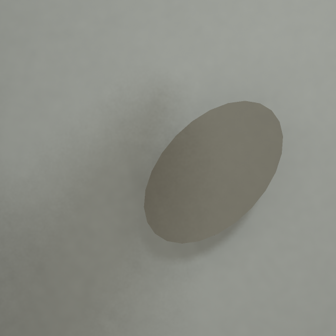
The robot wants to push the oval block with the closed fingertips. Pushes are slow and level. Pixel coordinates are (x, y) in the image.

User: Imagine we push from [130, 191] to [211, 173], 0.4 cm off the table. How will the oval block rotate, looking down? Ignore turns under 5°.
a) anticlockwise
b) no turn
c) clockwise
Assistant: b
